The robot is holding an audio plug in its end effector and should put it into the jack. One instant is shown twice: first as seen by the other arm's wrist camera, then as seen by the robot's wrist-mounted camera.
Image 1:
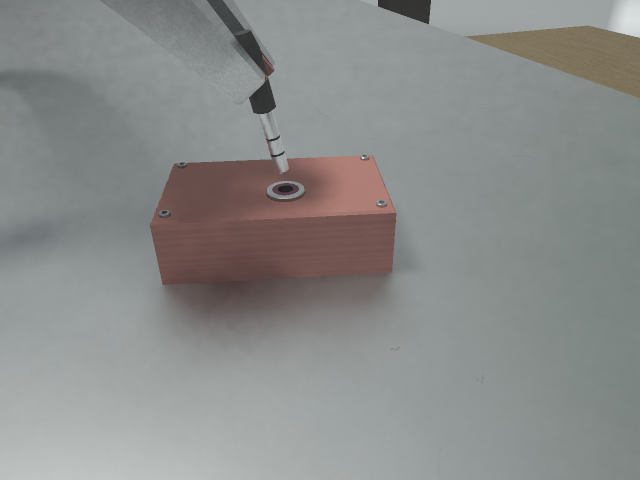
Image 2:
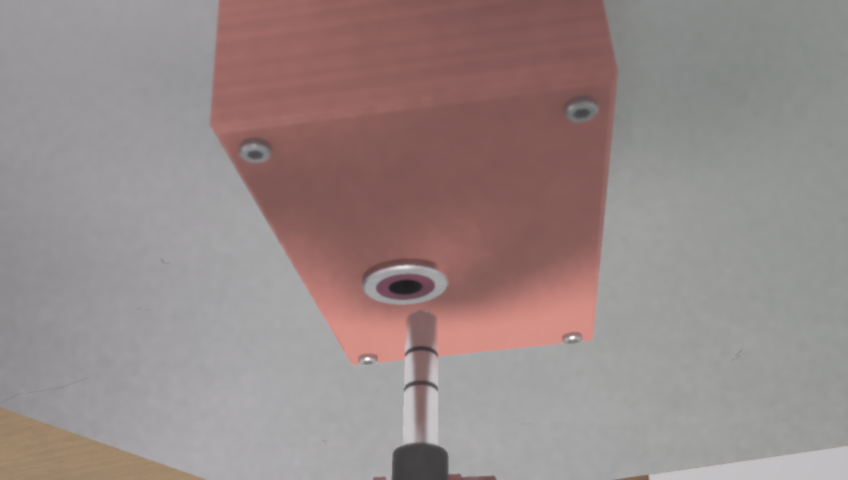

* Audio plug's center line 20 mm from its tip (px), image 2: (420, 405)
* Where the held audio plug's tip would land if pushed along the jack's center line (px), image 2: (419, 283)
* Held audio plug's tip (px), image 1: (282, 171)

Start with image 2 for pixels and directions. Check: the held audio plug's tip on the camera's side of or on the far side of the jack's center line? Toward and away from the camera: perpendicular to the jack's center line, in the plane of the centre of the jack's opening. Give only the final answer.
Camera's side
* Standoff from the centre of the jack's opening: 7 mm

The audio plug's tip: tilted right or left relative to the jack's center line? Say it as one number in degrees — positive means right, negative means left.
+3.5

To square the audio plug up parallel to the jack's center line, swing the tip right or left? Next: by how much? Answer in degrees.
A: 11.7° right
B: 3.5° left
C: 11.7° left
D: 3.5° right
B
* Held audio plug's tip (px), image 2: (421, 316)

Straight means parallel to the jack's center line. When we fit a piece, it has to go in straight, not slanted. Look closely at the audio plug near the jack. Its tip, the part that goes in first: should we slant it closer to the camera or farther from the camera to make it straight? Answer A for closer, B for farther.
A

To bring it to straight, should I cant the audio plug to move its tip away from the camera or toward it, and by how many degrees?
Tip toward the camera, 11.3°
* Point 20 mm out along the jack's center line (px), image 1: (283, 147)
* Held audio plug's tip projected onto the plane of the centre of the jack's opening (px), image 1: (283, 186)
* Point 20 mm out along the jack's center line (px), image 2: (410, 379)
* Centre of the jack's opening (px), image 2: (405, 287)
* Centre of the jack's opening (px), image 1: (285, 189)
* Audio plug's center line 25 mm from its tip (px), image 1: (267, 119)

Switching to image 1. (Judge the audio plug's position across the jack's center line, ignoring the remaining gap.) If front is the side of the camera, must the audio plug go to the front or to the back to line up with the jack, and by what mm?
To the front, 3 mm.

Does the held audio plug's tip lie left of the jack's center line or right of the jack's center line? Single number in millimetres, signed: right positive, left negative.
-1
